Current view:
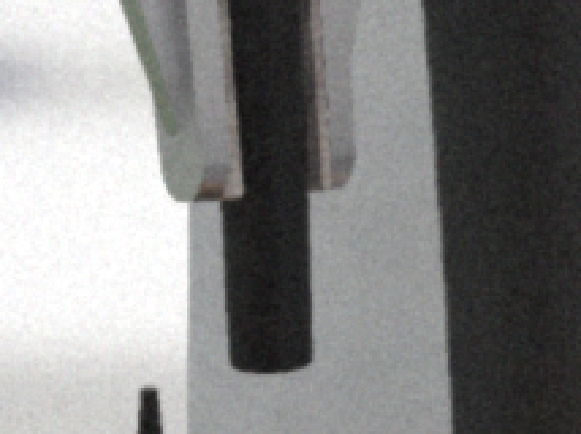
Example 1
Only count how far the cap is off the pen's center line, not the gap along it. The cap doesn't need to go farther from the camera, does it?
No, it doesn't.
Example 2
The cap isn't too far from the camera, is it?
Yes, it is.
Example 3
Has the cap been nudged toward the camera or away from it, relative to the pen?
Away from it
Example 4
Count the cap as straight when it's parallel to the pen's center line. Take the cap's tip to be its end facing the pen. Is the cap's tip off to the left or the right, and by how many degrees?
The right, 3.2°
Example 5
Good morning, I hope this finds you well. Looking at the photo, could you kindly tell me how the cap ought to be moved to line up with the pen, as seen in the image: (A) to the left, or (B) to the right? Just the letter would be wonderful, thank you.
A
